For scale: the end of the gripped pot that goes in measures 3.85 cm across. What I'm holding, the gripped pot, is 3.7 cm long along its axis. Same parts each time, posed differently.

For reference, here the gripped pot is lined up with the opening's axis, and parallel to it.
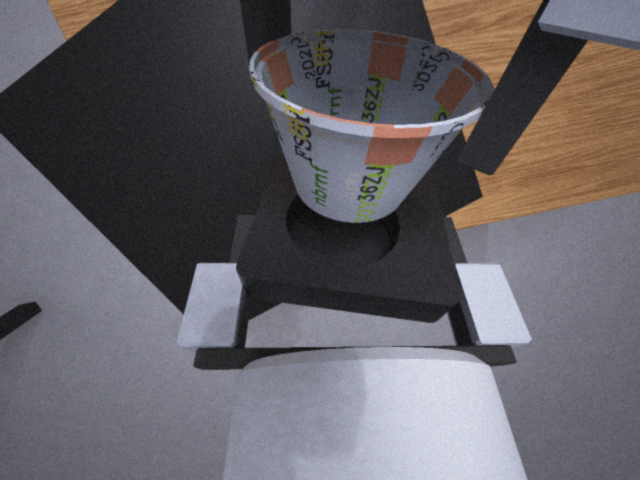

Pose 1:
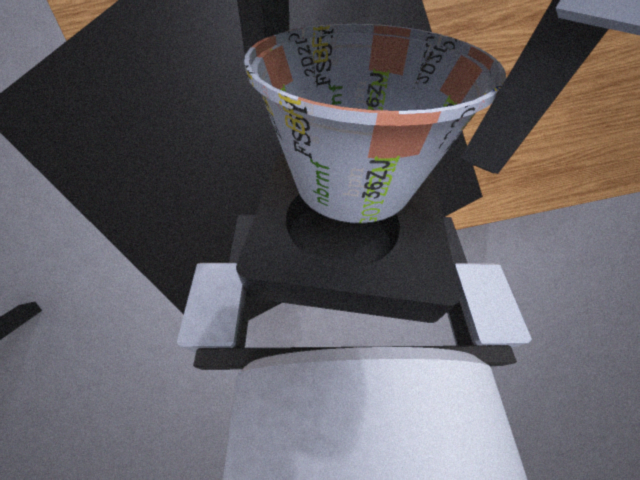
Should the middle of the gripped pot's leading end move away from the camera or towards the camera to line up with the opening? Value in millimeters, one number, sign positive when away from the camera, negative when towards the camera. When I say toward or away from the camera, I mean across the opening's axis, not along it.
2.7

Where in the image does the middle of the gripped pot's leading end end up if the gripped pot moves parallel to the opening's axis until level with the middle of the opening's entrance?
[345, 224]

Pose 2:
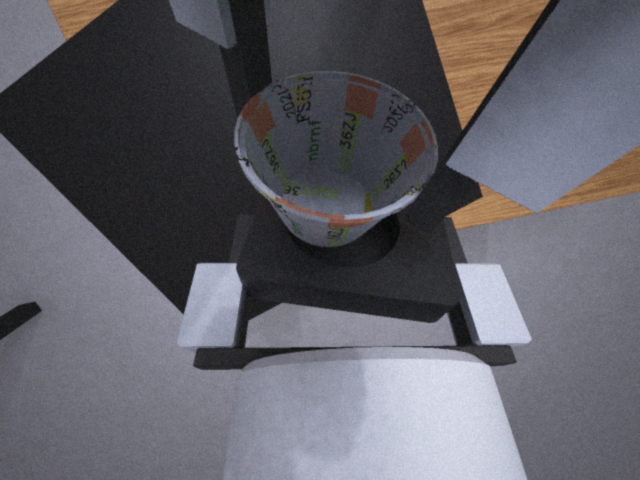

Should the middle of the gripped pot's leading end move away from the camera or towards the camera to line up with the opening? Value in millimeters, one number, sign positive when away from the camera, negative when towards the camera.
-3.1

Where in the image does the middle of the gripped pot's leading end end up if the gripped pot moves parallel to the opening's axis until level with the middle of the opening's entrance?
[326, 211]

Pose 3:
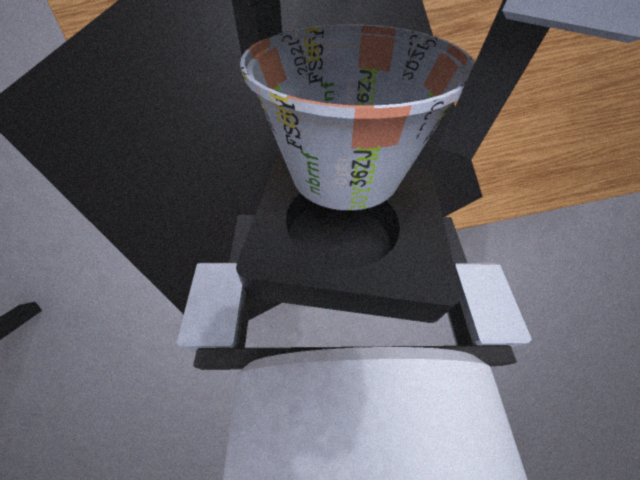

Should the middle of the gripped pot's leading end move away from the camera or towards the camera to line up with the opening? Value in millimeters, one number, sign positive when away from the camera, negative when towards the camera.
-4.2

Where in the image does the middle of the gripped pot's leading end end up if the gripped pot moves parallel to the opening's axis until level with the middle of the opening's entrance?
[339, 210]

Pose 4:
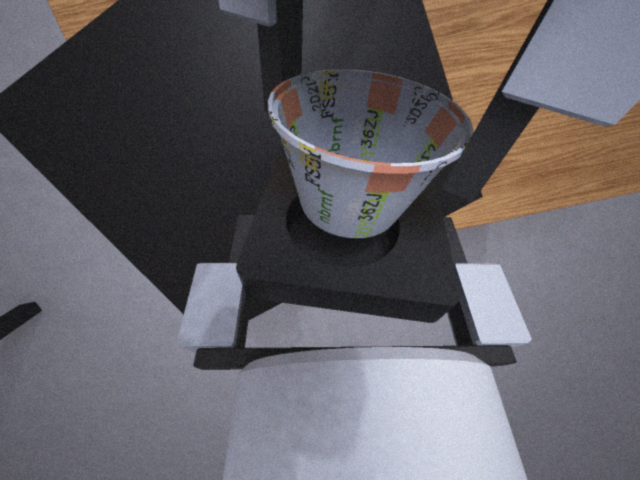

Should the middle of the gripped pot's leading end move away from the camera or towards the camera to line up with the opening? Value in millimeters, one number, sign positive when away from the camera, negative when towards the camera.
-2.7

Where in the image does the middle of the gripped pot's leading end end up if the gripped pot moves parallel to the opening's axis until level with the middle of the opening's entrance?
[346, 214]

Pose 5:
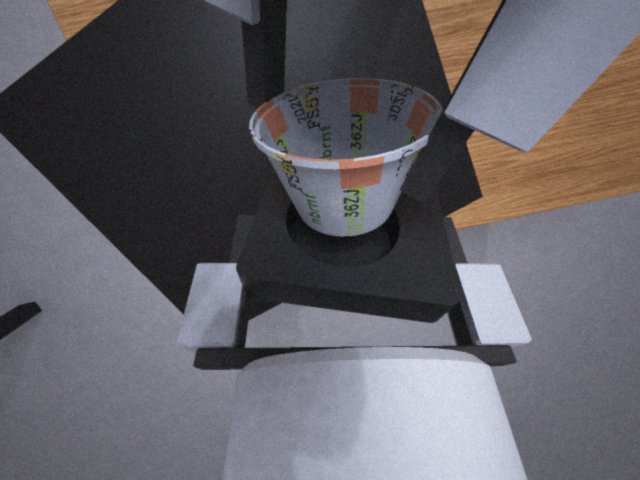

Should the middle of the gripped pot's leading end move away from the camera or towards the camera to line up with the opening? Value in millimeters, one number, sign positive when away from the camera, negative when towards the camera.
-5.0

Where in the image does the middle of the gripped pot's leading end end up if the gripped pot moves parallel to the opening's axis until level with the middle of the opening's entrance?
[343, 210]
